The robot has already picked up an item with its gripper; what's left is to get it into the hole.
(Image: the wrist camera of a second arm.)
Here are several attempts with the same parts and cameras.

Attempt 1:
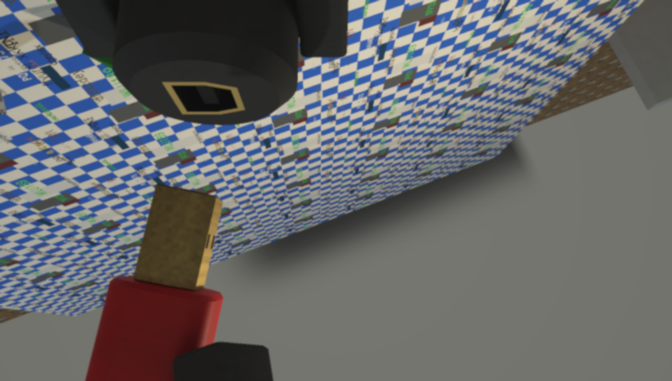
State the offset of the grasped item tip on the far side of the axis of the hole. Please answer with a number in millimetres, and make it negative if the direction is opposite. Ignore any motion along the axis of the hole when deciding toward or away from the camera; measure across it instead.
-3
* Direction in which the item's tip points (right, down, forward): [0.19, -0.97, 0.13]

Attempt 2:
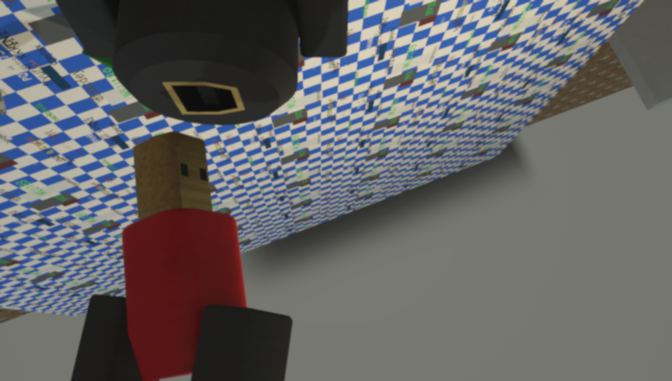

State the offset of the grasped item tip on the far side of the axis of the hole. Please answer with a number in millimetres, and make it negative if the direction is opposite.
+4
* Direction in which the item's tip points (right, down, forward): [-0.17, -0.94, 0.28]

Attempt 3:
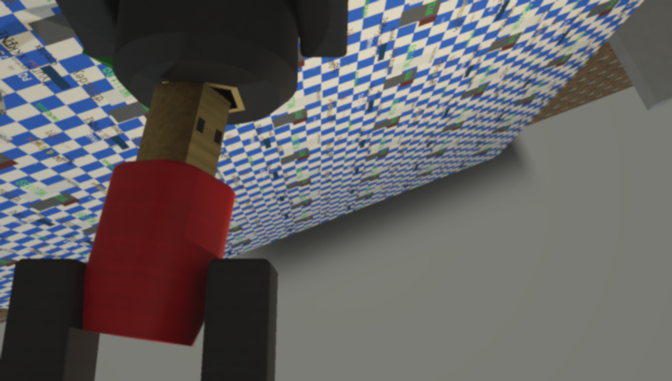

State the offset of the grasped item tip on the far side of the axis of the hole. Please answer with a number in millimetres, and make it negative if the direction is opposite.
-4
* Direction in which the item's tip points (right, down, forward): [0.14, -0.94, 0.31]

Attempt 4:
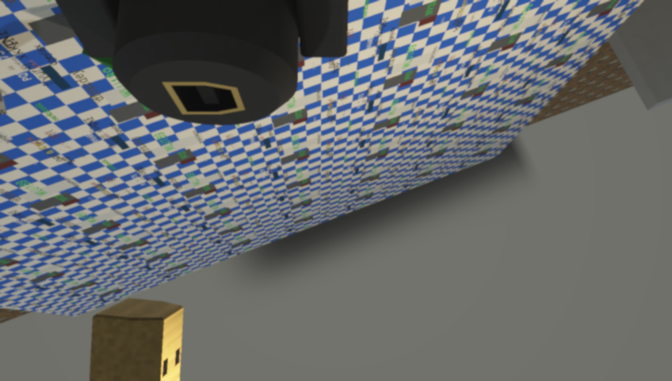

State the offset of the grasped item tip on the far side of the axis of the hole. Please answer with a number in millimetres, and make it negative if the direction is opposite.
-8
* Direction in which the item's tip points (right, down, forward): [0.07, -1.00, -0.04]

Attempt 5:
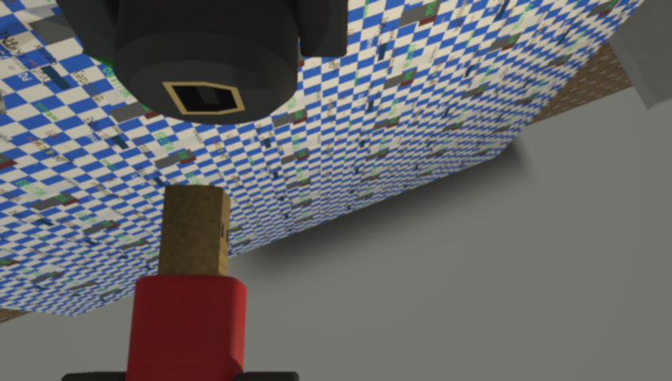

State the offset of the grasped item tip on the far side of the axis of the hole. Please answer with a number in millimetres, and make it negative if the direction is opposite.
0
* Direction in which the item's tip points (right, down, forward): [0.00, -0.96, 0.28]

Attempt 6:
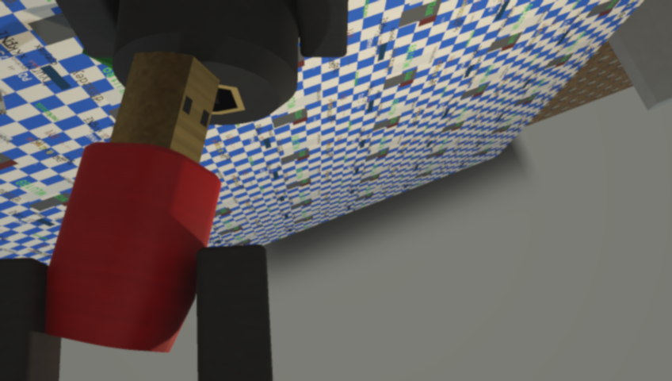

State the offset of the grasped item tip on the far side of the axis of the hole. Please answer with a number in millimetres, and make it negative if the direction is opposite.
-13
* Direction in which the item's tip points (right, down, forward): [0.17, -0.95, 0.26]

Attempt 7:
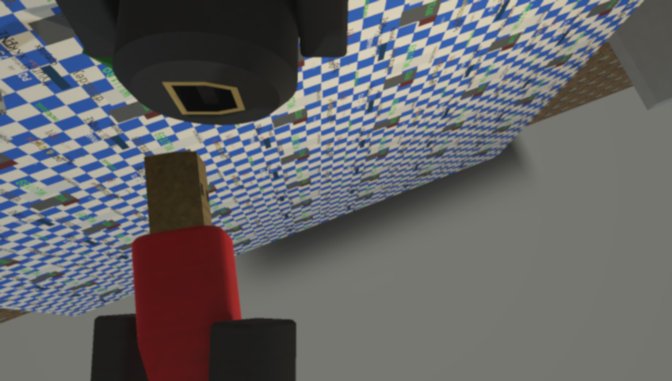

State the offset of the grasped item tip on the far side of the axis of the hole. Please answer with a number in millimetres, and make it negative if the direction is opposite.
+8
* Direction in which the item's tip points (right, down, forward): [-0.16, -0.95, 0.27]

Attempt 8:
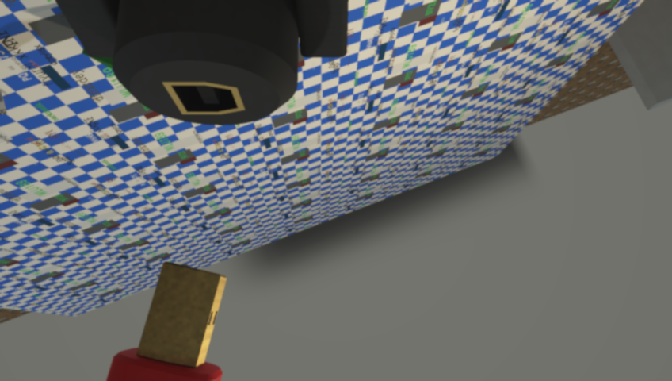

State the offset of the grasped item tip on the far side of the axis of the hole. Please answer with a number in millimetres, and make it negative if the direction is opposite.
+2
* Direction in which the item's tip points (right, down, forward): [0.23, -0.95, 0.20]
